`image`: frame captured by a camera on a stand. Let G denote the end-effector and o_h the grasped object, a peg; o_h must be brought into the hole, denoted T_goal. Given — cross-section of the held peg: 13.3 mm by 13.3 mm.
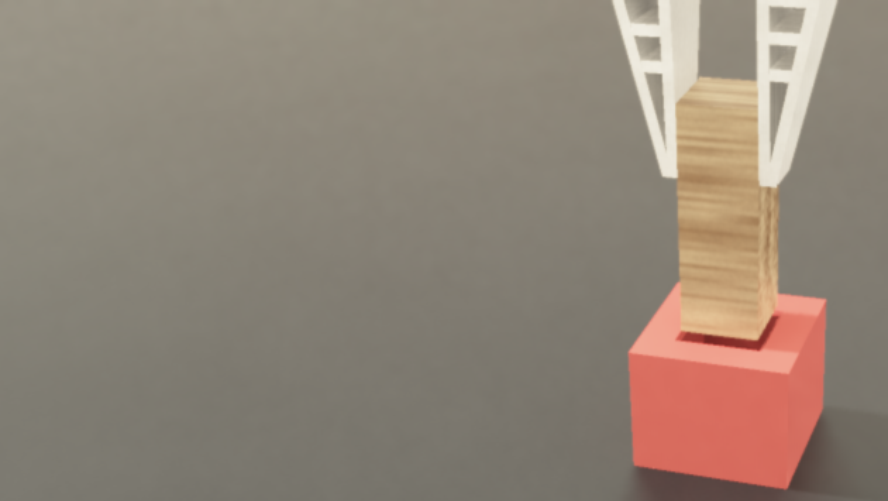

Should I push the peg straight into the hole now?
Yes. It's lined up and straight, so push it straight in.

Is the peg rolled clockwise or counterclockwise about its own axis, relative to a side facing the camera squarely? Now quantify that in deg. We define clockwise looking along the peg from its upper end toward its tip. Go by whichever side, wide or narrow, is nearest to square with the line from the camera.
16 degrees clockwise

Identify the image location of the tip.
(729, 317)

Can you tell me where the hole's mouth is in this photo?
(730, 325)

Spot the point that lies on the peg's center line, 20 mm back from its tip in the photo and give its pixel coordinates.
(729, 209)

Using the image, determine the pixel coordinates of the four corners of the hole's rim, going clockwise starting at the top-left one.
(703, 303), (779, 312), (758, 349), (679, 339)

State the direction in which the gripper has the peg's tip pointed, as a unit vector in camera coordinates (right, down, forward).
[0.04, 0.86, 0.51]

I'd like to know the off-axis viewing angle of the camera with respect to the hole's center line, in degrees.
62

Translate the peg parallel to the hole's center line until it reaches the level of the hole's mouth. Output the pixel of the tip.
(729, 325)

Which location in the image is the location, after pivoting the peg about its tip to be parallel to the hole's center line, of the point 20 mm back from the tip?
(729, 209)

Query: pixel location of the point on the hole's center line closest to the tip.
(730, 317)
